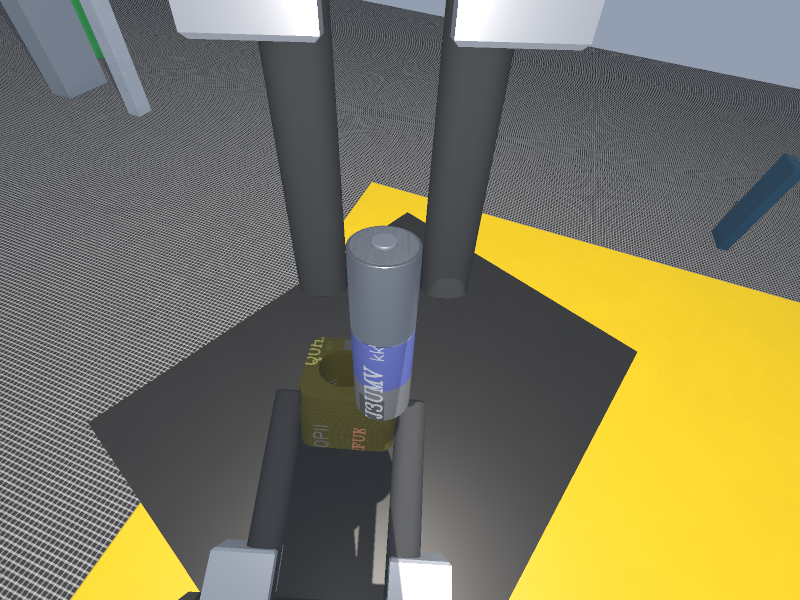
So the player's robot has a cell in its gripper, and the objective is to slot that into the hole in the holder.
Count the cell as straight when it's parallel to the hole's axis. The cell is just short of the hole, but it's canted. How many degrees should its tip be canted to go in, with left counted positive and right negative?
+4.2°
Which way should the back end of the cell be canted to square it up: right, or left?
It should be canted right.
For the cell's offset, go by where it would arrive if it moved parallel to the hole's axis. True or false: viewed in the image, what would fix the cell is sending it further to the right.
False
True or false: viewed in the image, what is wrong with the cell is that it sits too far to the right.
True
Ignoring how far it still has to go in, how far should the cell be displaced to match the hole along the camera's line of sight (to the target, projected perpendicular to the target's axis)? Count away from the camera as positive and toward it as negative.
+18.3 mm
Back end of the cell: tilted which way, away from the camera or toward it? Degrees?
Toward the camera, 8.1°
